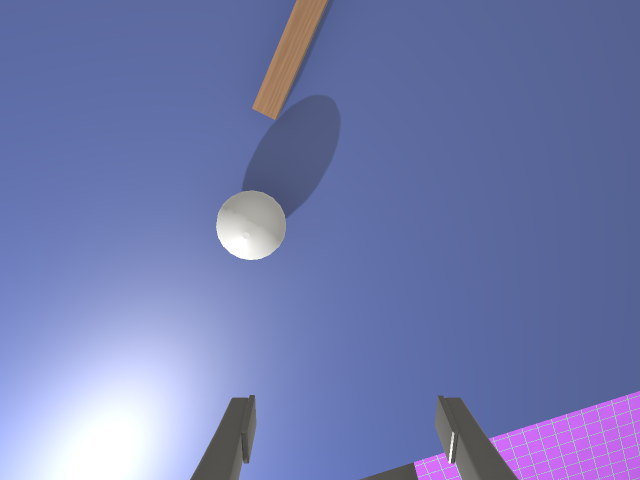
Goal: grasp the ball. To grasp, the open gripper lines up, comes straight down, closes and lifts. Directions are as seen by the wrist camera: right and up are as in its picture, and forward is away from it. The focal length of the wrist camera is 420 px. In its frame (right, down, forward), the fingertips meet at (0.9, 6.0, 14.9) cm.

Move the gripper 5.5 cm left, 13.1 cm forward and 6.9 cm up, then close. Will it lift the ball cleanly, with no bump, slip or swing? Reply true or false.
true

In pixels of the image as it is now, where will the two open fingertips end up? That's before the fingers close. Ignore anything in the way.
(204, 226) and (300, 226)

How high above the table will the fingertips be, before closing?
2.6 cm

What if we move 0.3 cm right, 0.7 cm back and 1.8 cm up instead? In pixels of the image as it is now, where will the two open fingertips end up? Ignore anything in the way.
(260, 364) and (450, 365)

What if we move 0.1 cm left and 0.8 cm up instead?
(252, 387) and (432, 387)

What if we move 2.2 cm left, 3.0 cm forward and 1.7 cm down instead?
(214, 421) and (364, 421)

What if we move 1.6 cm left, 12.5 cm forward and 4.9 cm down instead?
(259, 407) and (358, 407)
